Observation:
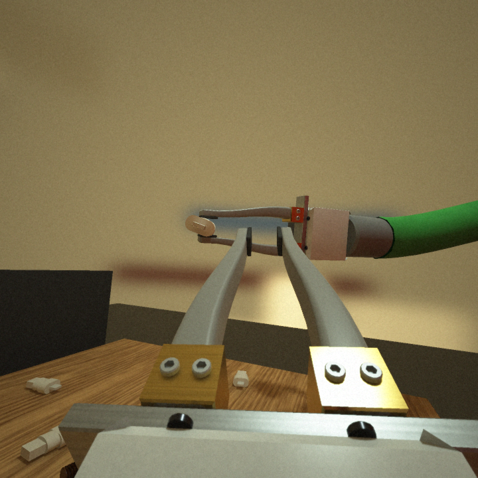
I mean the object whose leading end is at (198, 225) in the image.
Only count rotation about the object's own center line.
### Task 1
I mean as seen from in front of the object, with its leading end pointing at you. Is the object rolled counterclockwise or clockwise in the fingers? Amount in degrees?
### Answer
clockwise, 17.4 deg
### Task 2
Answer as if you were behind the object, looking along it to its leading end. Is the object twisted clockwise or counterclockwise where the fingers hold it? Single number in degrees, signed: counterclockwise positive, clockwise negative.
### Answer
17.4
